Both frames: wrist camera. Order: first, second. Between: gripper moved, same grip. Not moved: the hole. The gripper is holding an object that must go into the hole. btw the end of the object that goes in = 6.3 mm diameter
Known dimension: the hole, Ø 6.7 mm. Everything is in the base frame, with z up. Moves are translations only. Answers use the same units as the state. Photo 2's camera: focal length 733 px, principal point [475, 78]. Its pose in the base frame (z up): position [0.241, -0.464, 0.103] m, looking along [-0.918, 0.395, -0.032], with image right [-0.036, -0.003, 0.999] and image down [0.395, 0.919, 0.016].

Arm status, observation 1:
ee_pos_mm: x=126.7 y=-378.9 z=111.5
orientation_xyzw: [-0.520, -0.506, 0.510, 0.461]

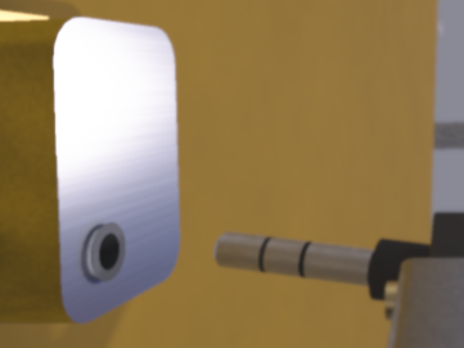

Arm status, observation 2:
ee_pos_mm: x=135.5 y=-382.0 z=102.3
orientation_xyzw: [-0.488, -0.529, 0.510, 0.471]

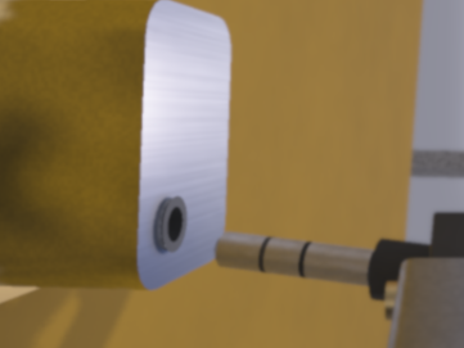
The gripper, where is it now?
x=135.5 y=-382.0 z=102.3
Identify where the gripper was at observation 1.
x=126.7 y=-378.9 z=111.5
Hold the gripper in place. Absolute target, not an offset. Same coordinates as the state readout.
x=135.5 y=-382.0 z=102.3
